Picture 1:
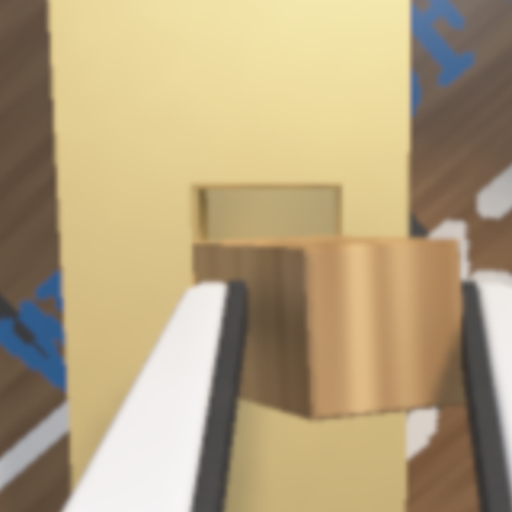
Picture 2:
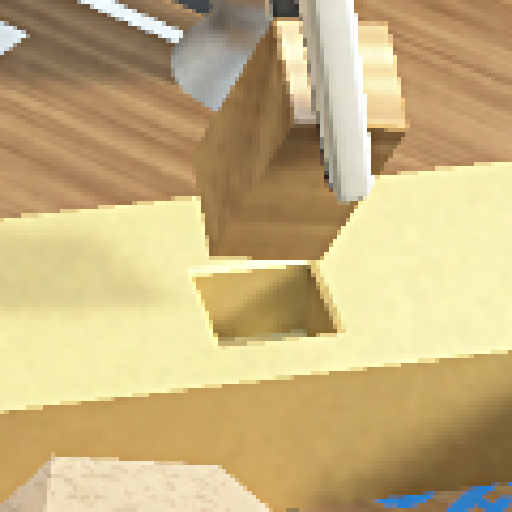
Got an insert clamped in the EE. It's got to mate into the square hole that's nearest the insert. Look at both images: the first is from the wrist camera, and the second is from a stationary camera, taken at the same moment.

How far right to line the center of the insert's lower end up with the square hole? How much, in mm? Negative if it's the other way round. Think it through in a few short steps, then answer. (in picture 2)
Leading end at [254, 209], square hole at [265, 300]
Gap along the axis ≈ 12.5 mm
Pushed straight in, it lands at [249, 302]
Its miss has a component of 15.3 px left
Scale that way ≈ 9.13 px/mm
Offset = 15.3 / 9.13 = 1.7 mm
Final answer: 1.7
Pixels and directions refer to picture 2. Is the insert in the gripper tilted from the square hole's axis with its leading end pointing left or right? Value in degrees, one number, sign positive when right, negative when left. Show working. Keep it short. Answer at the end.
Leading end at [254, 209]
10 mm back along its center line: [285, 160]
If it were straight, that would be at [259, 132]
The difference has a component of 28.0 px right
At about 9.41 px/mm, that's 28.0 / 9.41 = 3.0 mm
Its rear end leans asin(3.0 / 10) = 17° that way, so its leading end points left
Final answer: -17
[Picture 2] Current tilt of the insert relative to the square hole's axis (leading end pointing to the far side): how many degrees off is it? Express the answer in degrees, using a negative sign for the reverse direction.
21
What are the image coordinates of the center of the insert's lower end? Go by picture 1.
[260, 309]
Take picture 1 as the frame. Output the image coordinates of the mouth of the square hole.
[267, 257]
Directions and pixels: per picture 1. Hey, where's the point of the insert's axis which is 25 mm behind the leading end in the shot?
[376, 326]
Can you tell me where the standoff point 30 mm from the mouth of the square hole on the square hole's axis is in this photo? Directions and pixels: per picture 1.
[247, 347]
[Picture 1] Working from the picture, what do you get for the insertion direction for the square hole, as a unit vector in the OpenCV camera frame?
[0.00, -0.26, 0.97]
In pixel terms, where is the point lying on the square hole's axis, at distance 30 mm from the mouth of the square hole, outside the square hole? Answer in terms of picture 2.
[278, 71]
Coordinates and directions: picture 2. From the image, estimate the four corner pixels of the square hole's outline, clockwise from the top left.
[192, 271], [309, 257], [338, 329], [220, 343]
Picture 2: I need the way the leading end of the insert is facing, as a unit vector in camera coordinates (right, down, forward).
[-0.28, 0.39, 0.88]
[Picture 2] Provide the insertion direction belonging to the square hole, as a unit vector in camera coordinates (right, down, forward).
[-0.01, 0.72, 0.70]
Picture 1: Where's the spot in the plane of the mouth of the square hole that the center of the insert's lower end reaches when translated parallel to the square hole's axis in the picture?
[267, 275]
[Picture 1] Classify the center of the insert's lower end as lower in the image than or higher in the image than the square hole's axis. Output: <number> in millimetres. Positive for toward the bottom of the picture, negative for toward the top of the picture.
1.8
